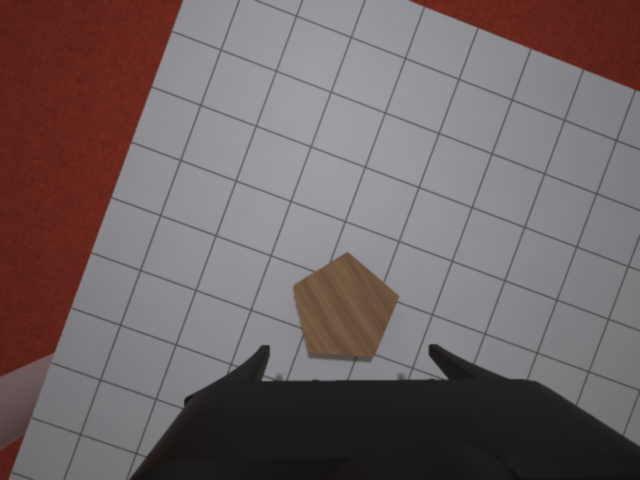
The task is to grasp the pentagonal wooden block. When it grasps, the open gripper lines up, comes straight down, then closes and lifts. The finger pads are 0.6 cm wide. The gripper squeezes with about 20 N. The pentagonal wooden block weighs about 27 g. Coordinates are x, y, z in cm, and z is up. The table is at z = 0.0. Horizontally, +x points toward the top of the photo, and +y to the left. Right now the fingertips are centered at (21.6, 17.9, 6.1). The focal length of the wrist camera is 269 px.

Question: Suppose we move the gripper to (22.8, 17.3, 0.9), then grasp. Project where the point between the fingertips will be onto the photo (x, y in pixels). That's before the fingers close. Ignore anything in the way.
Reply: (349, 301)

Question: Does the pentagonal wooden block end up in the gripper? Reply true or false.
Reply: true

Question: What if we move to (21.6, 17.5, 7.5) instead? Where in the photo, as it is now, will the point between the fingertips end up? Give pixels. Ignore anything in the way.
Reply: (363, 364)

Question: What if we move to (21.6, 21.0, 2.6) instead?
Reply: (293, 327)

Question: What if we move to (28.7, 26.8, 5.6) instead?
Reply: (171, 206)
